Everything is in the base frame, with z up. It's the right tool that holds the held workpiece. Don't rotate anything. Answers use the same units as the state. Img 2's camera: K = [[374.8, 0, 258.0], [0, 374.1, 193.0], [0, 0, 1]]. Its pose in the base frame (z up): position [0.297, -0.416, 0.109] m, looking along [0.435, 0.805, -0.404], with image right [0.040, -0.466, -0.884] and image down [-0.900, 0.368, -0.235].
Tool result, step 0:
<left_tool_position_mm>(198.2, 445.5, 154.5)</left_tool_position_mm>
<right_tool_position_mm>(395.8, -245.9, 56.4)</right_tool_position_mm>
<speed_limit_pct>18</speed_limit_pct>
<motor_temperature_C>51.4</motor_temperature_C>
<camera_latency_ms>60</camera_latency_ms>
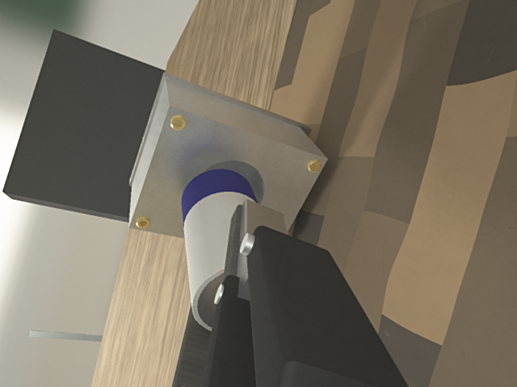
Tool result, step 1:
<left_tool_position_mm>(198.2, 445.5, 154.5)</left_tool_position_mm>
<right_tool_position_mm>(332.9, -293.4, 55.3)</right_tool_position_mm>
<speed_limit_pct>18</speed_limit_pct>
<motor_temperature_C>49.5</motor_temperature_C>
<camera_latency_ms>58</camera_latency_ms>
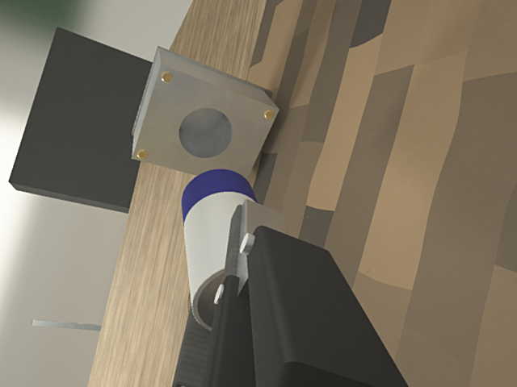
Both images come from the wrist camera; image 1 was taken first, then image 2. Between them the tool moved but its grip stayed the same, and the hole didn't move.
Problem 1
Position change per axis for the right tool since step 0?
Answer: (-62.9, -47.5, -1.1)

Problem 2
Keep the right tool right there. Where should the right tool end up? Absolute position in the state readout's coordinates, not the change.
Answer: (332.9, -293.4, 55.3)
